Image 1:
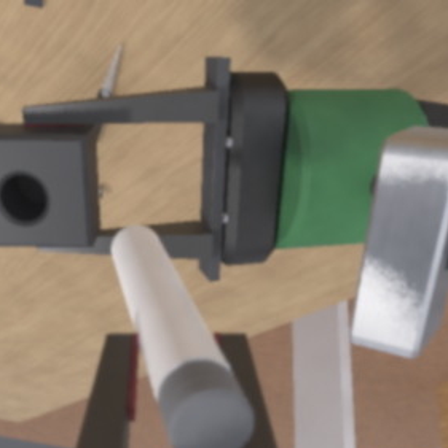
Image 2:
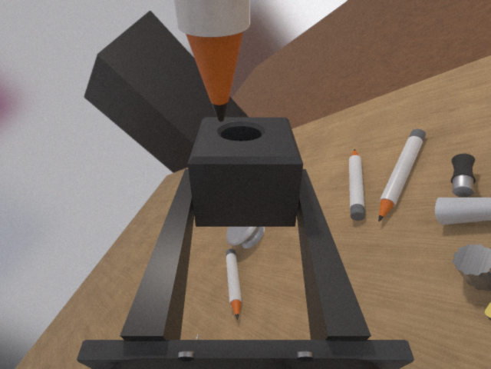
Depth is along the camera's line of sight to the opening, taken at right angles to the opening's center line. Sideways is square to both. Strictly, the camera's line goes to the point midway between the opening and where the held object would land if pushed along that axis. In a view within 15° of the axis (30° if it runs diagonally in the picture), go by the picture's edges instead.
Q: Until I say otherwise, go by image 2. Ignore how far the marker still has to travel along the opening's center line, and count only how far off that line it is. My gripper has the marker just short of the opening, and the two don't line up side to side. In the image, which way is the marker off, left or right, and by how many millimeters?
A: Left, 7.4 mm

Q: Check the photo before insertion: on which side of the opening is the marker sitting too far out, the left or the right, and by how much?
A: The left, 7.4 mm

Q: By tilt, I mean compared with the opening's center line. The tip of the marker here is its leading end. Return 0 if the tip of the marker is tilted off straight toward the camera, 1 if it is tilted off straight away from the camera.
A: 1

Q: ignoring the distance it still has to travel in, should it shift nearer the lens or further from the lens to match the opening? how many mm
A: further from the lens, 45.2 mm
